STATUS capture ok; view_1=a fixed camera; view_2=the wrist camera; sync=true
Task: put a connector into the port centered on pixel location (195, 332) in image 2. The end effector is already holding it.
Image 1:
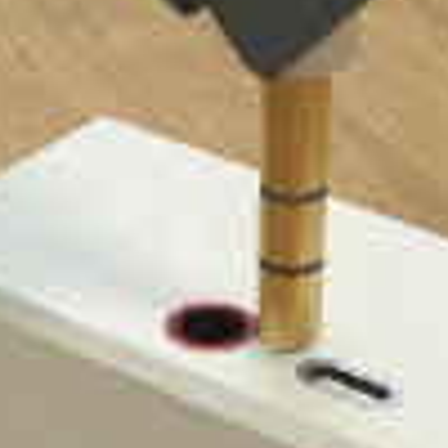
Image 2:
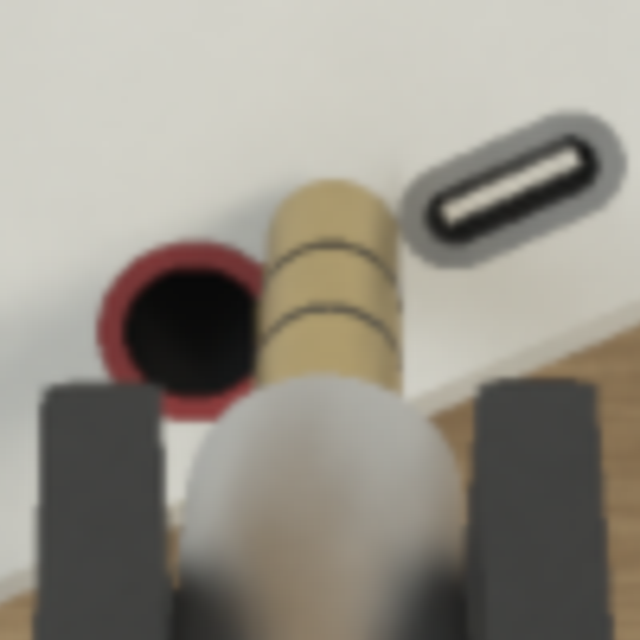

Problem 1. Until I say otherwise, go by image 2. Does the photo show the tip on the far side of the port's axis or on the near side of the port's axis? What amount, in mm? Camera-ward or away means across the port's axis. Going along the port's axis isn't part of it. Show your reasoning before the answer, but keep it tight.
Image 2: tip at (333, 236), port at (195, 332)
Image 1: tip at (288, 342), port at (211, 326)
Let g be the gap along the axis, d the offset away from image 2's camera, and s the offset to the right in image 2
s ≈ 6.6 mm
In image 2 it looks -4.8 mm out along the axis: 0.38 g + 0.92 d - 0.05 s = -4.8
In image 1 it looks -1.4 mm out along the axis: 0.85 g - 0.25 d - 0.46 s = -1.4
Solving: g = 0.4 mm, d = -5.0 mm
Final answer: 5.0 mm to the near side
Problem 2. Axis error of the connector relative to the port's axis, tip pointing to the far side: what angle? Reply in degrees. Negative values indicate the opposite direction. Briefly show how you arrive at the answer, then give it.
Tip at (333, 236)
30 mm back along its center line: (323, 503)
If it were straight, that would be at (348, 504)
The difference has a component of 1.6 px to the near side
At about 22.79 px/mm, that's 1.6 / 22.79 = 0.1 mm
Its tail end leans asin(0.1 / 30) = 0° that way
Final answer: 0
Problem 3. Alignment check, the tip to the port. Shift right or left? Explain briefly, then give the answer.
Tip at (333, 236), port at (195, 332)
Gap along the axis ≈ 0.5 mm
Pushed straight in, it lands at (333, 232)
Its miss has a component of 139.3 px right
Scale that way ≈ 21.04 px/mm
Offset = 139.3 / 21.04 = 6.6 mm
Final answer: left
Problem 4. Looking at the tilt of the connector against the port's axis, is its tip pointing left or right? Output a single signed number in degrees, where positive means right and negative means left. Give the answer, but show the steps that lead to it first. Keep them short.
Tip at (333, 236)
30 mm back along its center line: (323, 503)
If it were straight, that would be at (348, 504)
The difference has a component of 24.9 px left
At about 25.12 px/mm, that's 24.9 / 25.12 = 1.0 mm
Its tail end leans asin(1.0 / 30) = 2° that way, so its tip points right
Final answer: 2
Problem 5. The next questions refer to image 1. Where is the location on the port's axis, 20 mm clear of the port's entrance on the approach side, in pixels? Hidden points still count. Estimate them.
(215, 145)
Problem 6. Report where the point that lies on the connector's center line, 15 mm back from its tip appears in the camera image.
(292, 203)
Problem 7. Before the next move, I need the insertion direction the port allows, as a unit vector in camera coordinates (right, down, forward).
[0.03, 0.79, 0.61]
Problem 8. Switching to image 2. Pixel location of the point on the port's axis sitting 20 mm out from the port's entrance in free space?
(188, 509)
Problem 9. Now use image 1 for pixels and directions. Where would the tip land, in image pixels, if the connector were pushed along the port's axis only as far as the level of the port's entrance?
(288, 346)
